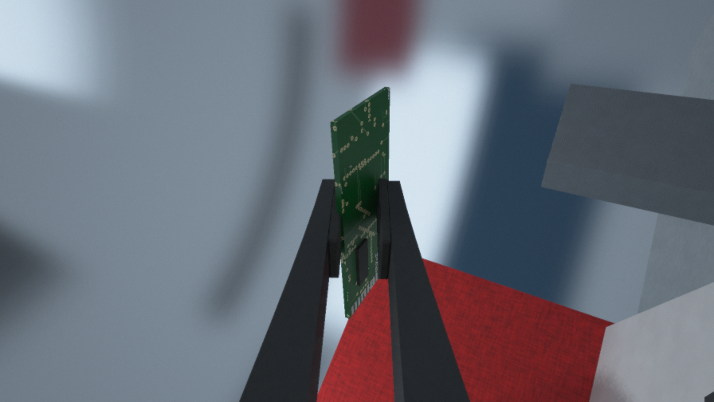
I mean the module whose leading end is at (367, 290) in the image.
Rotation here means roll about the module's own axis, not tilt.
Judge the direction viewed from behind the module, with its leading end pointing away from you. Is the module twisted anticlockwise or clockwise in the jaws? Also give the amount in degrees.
Clockwise, 28°

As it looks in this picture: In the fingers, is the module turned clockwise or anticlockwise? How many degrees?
Clockwise, 28°

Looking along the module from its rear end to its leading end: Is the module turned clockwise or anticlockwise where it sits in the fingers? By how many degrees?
Clockwise, 28°
